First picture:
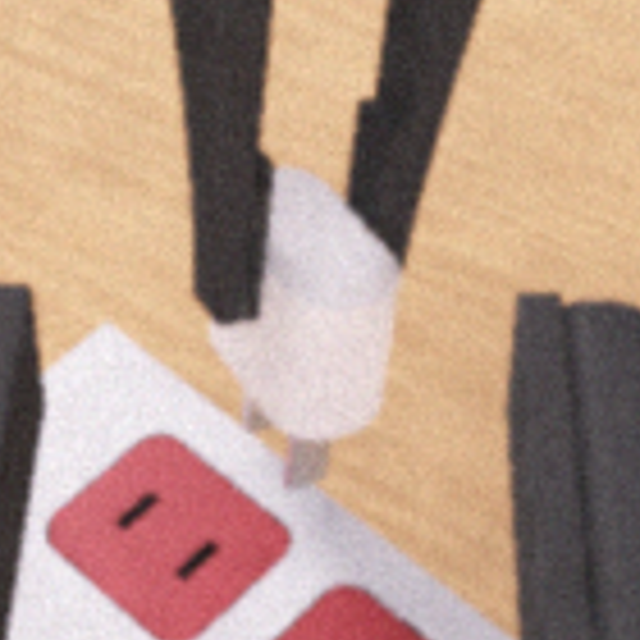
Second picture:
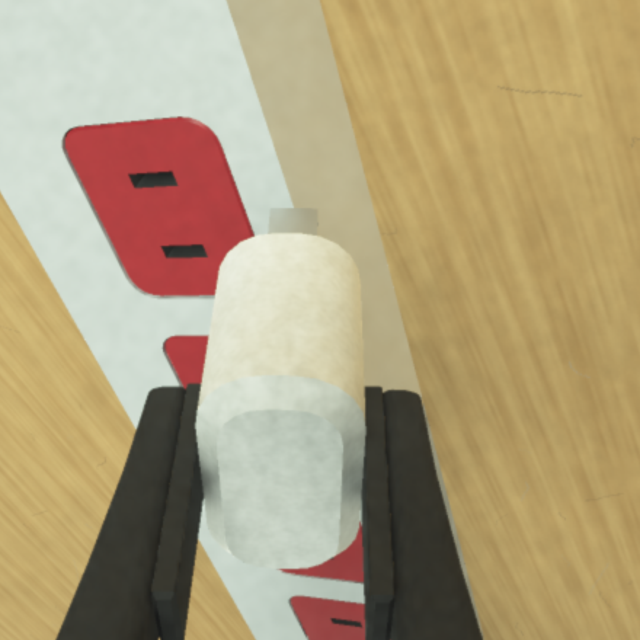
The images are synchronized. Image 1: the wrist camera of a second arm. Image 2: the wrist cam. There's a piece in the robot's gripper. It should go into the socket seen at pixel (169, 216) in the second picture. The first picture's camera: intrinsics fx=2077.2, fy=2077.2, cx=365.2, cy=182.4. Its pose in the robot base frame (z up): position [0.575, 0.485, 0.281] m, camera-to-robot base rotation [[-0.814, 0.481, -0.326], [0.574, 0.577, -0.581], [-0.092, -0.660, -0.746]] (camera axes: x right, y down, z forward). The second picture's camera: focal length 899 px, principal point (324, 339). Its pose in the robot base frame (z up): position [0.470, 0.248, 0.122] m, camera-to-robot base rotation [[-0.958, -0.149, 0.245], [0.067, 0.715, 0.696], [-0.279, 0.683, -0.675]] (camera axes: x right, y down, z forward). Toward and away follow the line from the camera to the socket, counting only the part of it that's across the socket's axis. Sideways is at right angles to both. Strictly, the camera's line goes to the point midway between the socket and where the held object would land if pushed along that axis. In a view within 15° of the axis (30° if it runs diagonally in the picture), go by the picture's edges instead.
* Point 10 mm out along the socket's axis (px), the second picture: (140, 259)
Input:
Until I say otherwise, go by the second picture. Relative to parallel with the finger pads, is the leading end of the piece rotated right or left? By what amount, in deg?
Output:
0°
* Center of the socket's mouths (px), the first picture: (167, 535)
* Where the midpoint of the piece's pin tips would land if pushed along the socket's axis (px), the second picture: (300, 238)
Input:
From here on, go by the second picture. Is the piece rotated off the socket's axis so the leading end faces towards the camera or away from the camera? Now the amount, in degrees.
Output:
Away, 11°
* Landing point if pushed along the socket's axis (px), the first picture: (285, 466)
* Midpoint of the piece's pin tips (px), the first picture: (282, 455)
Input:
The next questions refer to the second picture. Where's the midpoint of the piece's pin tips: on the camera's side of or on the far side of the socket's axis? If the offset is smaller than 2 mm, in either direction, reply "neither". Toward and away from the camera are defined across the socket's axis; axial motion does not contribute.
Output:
Camera's side
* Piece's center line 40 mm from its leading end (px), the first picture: (308, 241)
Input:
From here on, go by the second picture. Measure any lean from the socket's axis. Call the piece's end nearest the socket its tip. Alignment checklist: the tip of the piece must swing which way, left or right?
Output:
right
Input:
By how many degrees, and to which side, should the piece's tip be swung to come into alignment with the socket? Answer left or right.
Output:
12 degrees, right
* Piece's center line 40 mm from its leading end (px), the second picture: (282, 473)
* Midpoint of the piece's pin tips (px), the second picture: (294, 250)
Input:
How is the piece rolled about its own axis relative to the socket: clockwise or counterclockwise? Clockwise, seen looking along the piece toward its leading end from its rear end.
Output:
Clockwise
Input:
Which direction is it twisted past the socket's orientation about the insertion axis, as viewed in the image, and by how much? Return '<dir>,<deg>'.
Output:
clockwise,15
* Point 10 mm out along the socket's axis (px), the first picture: (155, 497)
